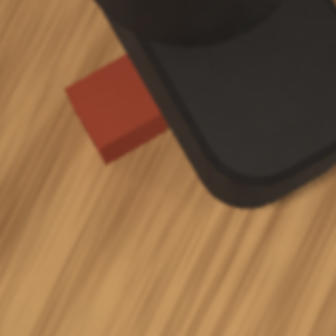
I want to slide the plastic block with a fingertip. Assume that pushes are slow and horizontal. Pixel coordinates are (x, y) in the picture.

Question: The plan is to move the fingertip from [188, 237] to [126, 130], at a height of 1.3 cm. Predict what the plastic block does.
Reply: It slides along with almost no turn.
